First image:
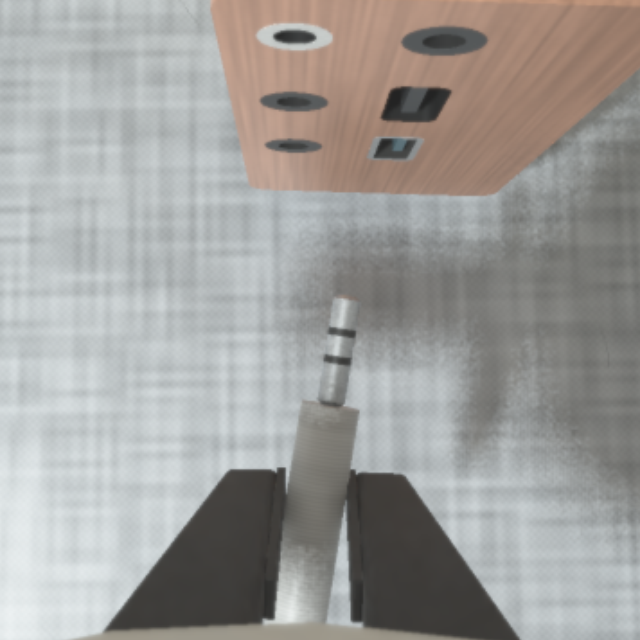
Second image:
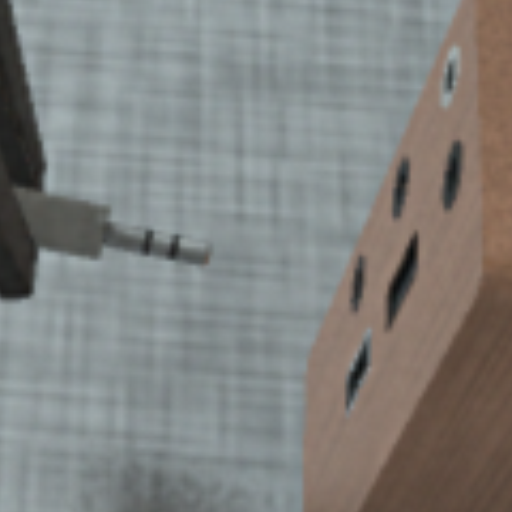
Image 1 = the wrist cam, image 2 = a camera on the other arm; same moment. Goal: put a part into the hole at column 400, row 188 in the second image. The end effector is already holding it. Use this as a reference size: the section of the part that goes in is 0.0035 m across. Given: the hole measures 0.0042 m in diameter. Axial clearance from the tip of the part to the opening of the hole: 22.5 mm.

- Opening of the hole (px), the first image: (293, 101)
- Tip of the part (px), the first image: (347, 295)
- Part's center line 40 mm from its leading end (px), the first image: (297, 613)
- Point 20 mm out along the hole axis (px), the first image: (288, 267)
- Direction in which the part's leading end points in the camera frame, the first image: [0.16, -0.99, 0.06]
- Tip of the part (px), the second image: (210, 254)
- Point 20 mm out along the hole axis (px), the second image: (243, 170)
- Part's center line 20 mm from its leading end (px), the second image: (60, 224)
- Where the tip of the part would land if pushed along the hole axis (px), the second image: (383, 275)
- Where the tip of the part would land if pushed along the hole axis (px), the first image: (352, 122)
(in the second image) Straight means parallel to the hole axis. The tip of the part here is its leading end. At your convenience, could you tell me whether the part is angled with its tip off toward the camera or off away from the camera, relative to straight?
Toward
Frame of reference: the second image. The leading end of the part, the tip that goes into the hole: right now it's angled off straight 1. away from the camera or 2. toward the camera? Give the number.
2
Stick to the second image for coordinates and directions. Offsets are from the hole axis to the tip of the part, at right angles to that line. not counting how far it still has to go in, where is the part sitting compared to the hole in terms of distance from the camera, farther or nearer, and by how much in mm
farther, 3 mm
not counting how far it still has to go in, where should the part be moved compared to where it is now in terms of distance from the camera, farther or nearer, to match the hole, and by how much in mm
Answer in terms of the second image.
nearer, 3 mm
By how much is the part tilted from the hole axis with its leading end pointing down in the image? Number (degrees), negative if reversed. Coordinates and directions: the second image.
5
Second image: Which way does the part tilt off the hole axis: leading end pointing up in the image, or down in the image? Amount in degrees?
Down, 5°
